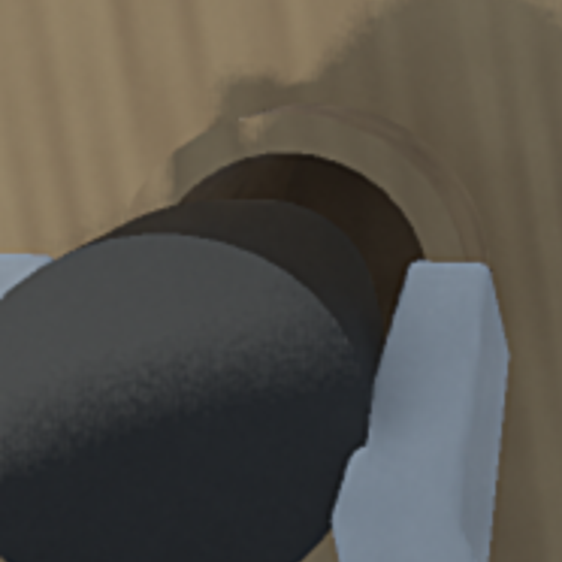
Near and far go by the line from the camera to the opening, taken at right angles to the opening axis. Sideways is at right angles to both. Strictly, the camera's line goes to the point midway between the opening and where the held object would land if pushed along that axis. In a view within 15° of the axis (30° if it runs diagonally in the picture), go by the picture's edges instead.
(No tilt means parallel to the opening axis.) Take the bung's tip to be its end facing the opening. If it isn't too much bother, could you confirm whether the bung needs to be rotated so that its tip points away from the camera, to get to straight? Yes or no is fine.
No
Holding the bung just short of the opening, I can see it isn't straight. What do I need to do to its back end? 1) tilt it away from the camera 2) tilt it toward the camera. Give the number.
1
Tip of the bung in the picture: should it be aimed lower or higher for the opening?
lower
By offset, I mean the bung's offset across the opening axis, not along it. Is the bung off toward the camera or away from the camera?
toward the camera
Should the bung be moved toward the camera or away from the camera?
away from the camera
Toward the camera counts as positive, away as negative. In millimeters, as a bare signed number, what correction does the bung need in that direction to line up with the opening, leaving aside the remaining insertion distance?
-1.4
